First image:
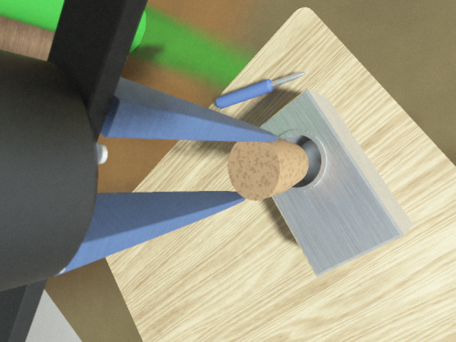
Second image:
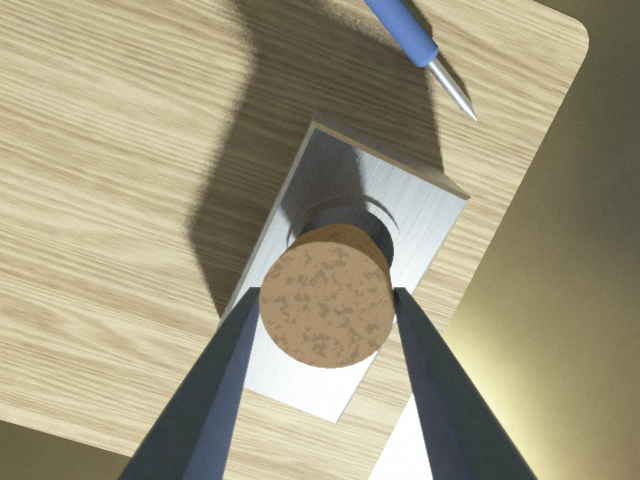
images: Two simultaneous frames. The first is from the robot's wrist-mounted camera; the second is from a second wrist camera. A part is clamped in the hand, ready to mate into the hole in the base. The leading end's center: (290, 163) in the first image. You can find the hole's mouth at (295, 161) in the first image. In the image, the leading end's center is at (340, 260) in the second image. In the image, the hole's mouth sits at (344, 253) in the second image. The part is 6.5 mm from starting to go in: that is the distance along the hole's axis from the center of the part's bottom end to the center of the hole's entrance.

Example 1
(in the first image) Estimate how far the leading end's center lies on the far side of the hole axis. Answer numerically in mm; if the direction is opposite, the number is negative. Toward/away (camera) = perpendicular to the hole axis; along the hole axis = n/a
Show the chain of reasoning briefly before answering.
The first image: leading end at (290, 163), hole at (295, 161)
The second image: leading end at (340, 260), hole at (344, 253)
Let g be the gap along the axis, d the offset away from the first image's camera, and s the offset downward in the first image
s ≈ 1.5 mm
In the first image it looks 3.4 mm out along the axis: 0.4 g + 0.92 d - 0.01 s = 3.4
In the second image it looks 2.2 mm out along the axis: 0.36 g - 0.85 d + 0.39 s = 2.2
Solving: g = 6.5 mm, d = 0.9 mm
So: 0.9

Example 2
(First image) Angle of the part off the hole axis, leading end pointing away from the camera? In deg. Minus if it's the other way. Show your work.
If it were straight, the part would be seen about 24° from end-on
It's seen about 31° from end-on
Its back end leans 31 - 24 = 7° away from the camera, so its leading end points towards the camera
So: -7
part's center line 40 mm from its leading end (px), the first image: (252, 168)
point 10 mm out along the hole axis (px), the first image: (289, 161)
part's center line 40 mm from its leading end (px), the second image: (325, 307)
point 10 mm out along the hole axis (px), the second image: (345, 264)
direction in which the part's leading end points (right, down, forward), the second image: [0.13, -0.27, 0.95]
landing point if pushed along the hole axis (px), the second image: (339, 253)
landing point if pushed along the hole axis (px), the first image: (294, 163)

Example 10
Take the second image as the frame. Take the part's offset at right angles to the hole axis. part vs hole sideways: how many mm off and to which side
1.7 mm, left

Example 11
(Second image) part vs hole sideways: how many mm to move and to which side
1.7 mm, right
